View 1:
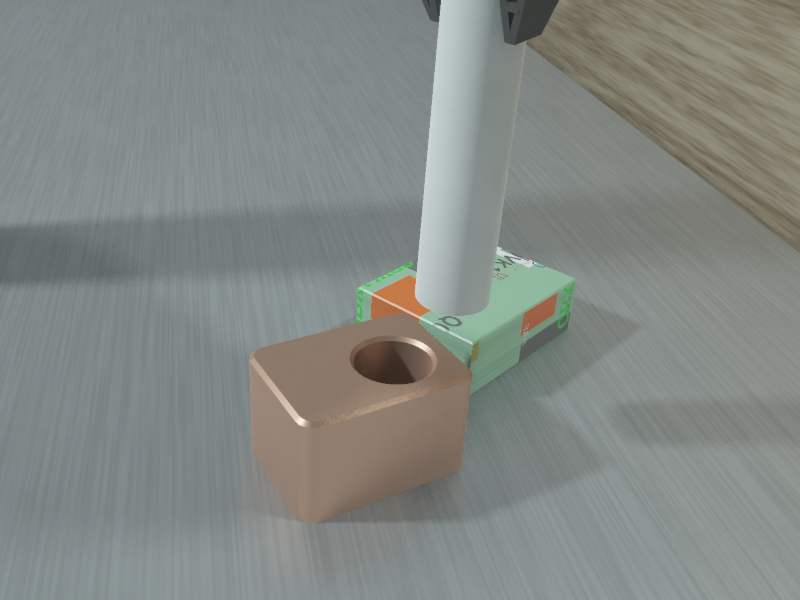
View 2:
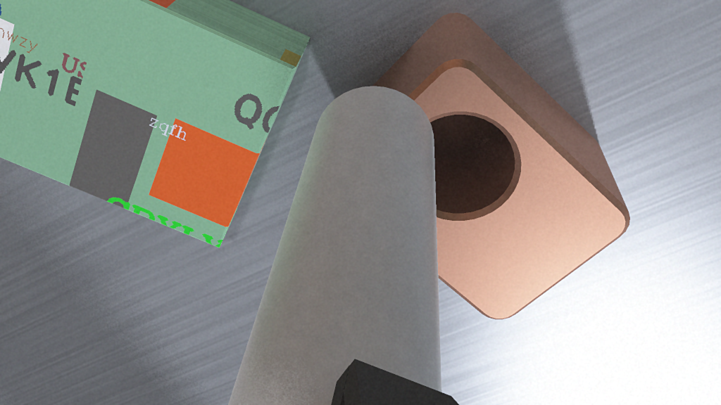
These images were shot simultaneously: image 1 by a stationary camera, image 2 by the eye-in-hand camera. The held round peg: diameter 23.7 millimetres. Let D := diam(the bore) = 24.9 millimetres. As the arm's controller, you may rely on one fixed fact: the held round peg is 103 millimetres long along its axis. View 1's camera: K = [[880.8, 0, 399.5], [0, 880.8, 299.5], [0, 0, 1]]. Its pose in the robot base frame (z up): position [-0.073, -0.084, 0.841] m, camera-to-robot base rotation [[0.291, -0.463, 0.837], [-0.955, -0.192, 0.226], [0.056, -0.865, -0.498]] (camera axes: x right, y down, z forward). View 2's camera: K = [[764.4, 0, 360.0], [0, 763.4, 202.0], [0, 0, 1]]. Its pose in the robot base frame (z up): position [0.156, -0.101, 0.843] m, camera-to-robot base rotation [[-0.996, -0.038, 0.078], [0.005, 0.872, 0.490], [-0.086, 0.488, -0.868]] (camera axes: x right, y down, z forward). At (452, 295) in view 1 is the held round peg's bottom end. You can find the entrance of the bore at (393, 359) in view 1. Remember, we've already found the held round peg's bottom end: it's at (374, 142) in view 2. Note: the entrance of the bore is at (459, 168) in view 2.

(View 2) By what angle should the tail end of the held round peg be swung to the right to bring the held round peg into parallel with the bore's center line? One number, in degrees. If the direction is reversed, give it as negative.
-1

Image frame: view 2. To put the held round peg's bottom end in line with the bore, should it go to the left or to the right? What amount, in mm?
Right, 18.0 mm

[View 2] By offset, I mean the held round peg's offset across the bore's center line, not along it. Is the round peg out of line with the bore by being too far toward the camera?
Yes

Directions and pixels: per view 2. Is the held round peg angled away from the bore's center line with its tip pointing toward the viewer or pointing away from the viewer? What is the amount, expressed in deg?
Away, 1°
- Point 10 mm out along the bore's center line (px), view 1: (395, 331)
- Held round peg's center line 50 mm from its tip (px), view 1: (469, 146)
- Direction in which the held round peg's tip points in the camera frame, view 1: [-0.07, 0.86, 0.51]
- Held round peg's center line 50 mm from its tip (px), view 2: (354, 286)
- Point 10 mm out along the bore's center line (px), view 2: (460, 189)
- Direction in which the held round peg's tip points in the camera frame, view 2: [0.07, -0.47, 0.88]
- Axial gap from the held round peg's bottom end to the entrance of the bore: 16.0 mm
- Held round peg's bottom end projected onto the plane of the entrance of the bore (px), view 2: (379, 111)
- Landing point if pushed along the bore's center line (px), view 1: (448, 338)

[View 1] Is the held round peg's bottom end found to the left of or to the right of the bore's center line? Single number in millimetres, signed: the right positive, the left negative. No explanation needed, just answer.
16.8

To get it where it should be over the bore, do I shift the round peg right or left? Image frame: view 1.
left
